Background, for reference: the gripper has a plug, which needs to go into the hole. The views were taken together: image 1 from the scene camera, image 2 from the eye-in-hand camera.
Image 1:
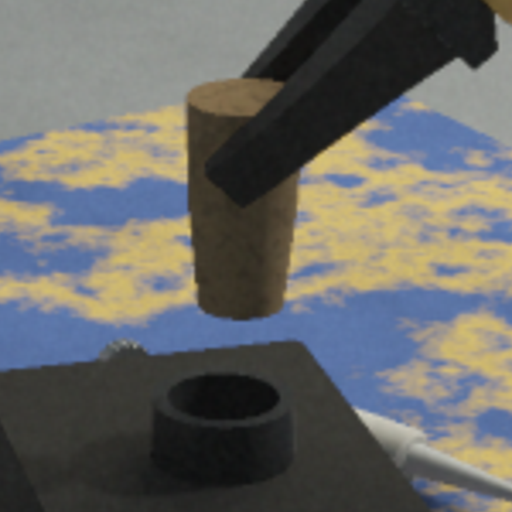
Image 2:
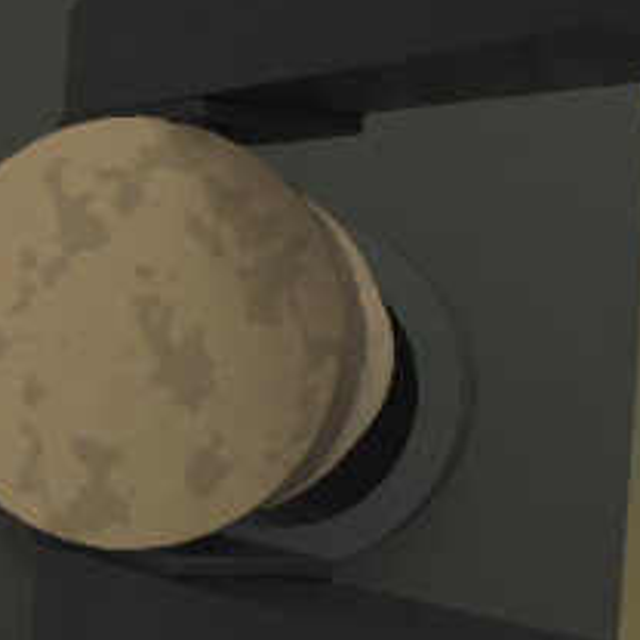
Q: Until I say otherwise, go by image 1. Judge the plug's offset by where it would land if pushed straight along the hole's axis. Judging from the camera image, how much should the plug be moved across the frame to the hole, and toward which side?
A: 3 mm toward the left
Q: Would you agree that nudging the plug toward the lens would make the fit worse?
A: No
